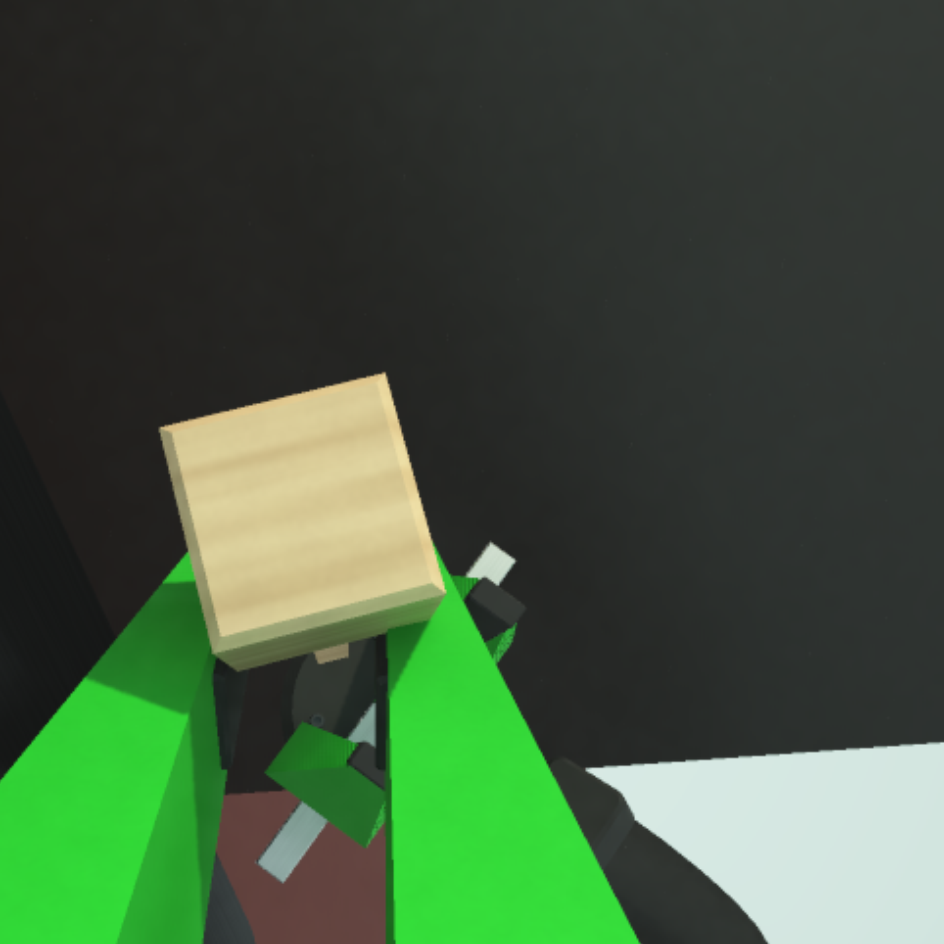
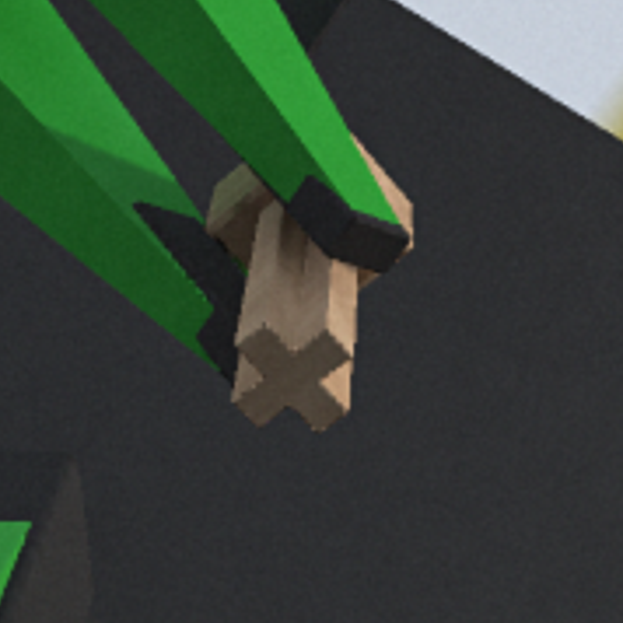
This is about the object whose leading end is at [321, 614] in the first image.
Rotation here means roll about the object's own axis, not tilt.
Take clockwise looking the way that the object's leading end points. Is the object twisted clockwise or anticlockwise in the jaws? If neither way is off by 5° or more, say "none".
Anticlockwise
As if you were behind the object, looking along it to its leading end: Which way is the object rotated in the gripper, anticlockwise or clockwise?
Anticlockwise
